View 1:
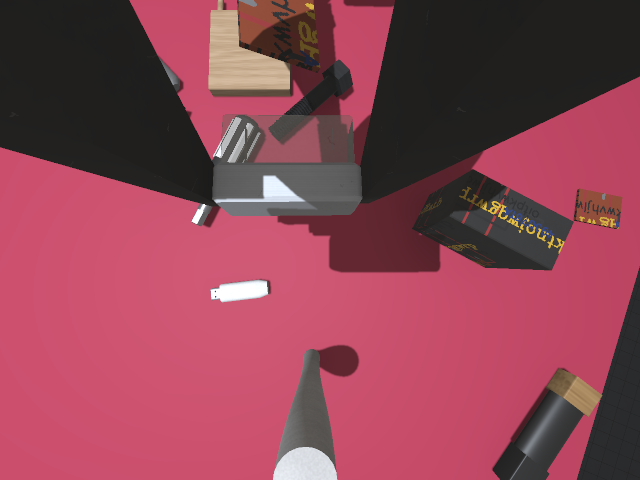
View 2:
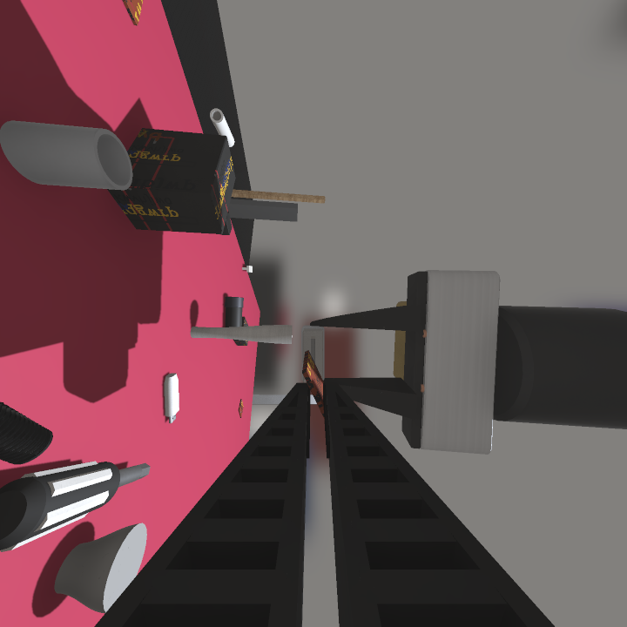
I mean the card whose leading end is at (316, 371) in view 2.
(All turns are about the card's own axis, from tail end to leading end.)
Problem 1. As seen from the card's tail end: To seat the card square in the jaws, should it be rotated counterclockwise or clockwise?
Clockwise
